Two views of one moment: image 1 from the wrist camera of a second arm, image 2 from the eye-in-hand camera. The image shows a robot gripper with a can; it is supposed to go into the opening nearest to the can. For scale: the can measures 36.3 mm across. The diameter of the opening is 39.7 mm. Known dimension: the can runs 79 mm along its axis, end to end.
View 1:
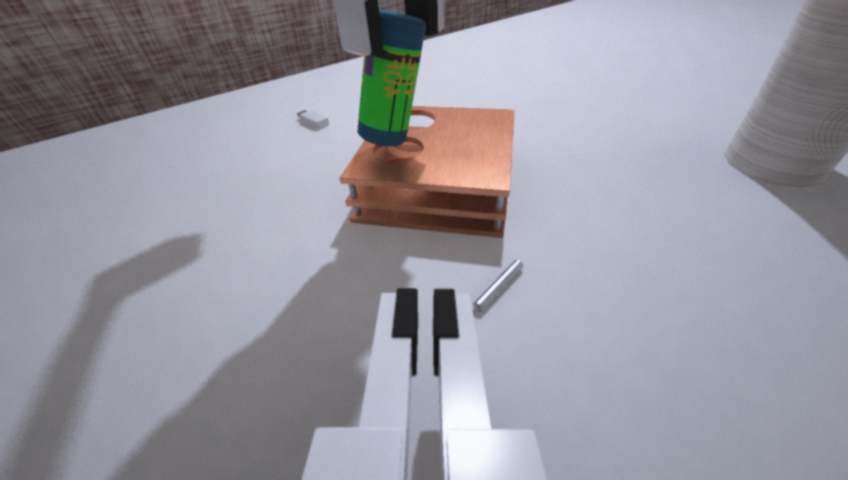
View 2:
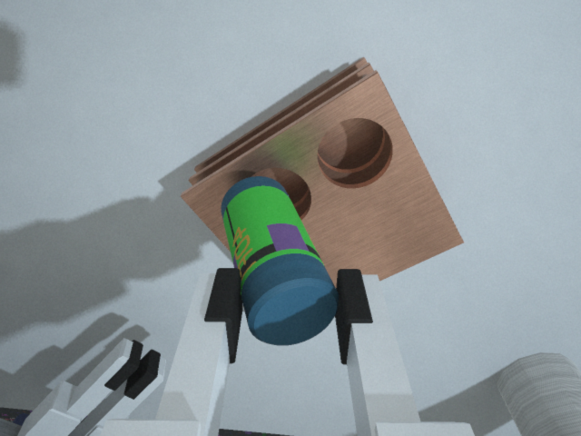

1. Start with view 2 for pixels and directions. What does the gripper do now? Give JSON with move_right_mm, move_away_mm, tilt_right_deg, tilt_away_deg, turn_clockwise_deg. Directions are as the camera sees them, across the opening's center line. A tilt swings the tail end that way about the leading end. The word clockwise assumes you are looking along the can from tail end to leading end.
{"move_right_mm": 11.6, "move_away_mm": 2.6, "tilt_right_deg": -16, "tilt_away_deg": -2, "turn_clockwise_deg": 0}
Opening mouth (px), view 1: [398, 148]
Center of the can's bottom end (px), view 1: [381, 137]
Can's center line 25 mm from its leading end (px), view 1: [386, 103]
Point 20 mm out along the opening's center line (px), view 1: [395, 123]
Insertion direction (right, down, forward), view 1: [0.05, 0.72, 0.69]
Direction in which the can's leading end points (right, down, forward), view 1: [-0.20, 0.80, 0.57]
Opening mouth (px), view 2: [276, 199]
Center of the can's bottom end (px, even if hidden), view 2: [254, 204]
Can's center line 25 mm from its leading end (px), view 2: [264, 232]
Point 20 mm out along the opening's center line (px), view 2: [275, 218]
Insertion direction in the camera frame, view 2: [0.01, -0.52, 0.85]
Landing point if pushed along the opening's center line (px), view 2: [256, 193]
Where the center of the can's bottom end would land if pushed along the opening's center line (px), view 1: [383, 152]
